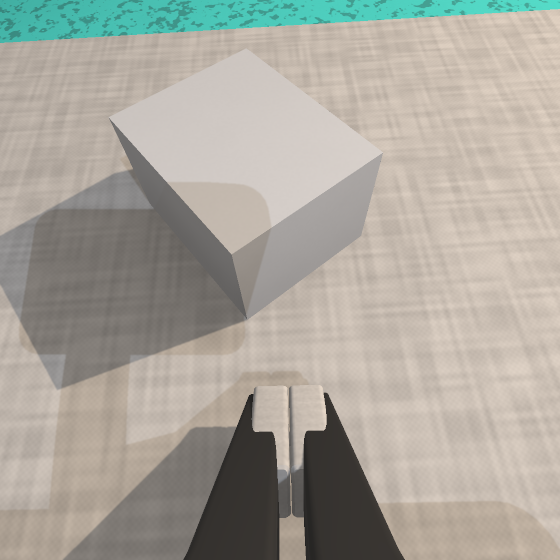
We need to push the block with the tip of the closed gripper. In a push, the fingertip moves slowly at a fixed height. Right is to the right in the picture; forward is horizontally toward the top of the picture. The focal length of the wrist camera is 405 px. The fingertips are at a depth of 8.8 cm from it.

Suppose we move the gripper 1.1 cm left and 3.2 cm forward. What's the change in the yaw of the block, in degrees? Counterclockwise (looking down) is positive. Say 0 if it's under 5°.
-7
